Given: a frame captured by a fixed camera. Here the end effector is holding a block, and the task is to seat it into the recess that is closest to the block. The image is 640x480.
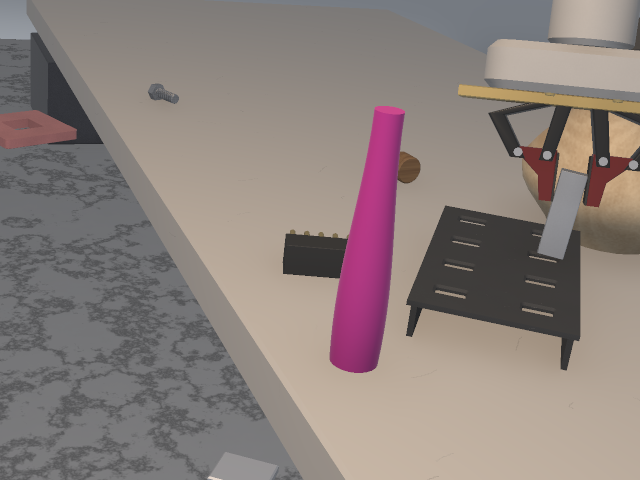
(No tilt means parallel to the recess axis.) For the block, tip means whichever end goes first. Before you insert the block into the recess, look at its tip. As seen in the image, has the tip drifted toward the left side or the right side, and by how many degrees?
The left side, 4 degrees
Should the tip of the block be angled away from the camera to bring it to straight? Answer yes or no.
yes
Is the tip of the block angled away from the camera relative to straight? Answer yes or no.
no
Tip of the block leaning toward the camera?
Yes
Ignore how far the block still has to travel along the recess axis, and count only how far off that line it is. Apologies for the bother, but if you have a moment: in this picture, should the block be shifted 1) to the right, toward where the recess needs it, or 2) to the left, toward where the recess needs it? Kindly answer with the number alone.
2
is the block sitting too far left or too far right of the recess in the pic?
too far right
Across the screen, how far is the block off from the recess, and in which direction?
3.3 mm to the right
